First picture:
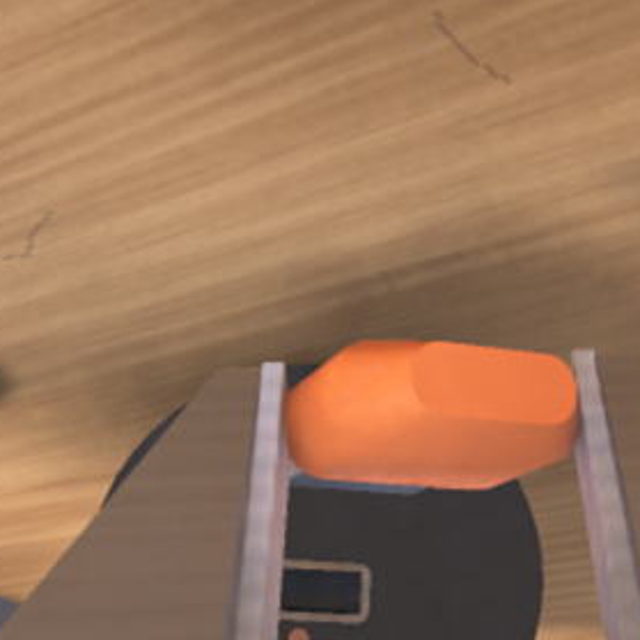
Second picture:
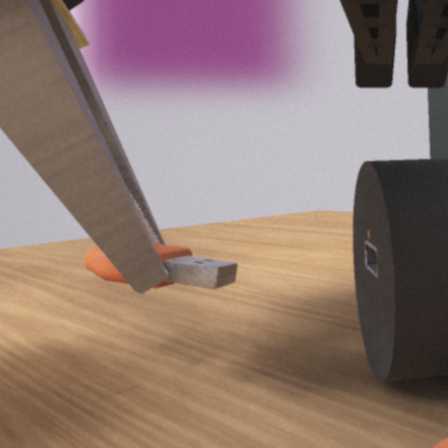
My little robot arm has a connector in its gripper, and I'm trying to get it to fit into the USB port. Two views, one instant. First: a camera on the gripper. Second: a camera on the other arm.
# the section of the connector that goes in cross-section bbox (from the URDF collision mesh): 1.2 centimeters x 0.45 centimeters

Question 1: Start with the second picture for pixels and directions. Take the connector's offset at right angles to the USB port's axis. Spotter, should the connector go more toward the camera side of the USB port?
Yes
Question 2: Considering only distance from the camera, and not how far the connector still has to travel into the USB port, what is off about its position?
It is too far from the camera
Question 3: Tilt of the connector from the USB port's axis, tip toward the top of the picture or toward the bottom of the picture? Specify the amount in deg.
Down, 12°
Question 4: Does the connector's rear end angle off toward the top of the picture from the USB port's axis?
Yes
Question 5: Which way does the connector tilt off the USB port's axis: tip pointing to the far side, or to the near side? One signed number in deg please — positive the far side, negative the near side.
-17
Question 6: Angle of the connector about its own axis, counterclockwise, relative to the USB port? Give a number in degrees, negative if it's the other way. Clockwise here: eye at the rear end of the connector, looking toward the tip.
4
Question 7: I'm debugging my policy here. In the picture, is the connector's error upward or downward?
Downward
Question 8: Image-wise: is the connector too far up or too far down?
Too far down
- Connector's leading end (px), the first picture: (347, 463)
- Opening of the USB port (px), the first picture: (302, 590)
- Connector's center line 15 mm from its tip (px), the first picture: (413, 428)
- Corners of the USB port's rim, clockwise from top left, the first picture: (244, 565), (363, 571), (360, 615), (240, 609)
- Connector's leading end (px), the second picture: (227, 275)
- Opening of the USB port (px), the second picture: (371, 258)
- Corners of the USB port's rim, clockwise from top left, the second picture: (365, 243), (376, 251), (377, 274), (366, 264)
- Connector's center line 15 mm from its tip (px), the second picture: (162, 265)
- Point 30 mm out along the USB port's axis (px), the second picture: (230, 267)
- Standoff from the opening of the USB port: 30.9 mm
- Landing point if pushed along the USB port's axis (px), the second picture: (368, 266)
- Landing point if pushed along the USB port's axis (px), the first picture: (341, 570)
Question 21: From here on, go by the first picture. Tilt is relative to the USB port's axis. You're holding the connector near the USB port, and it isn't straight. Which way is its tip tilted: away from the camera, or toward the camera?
away
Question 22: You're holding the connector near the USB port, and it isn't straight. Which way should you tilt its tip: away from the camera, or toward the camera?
toward
